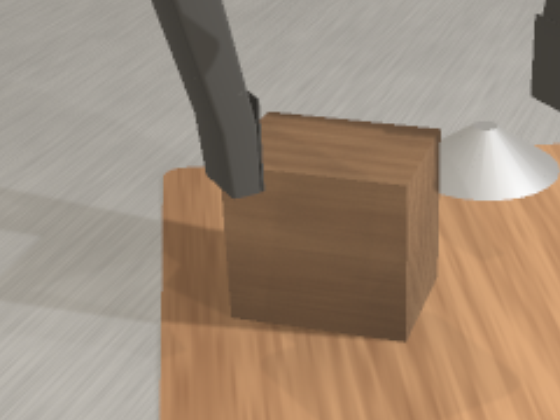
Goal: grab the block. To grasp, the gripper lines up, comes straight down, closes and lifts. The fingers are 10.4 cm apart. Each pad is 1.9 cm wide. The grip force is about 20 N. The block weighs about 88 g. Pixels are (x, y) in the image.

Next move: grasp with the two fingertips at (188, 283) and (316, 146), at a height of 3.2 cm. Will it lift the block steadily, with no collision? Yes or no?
Yes
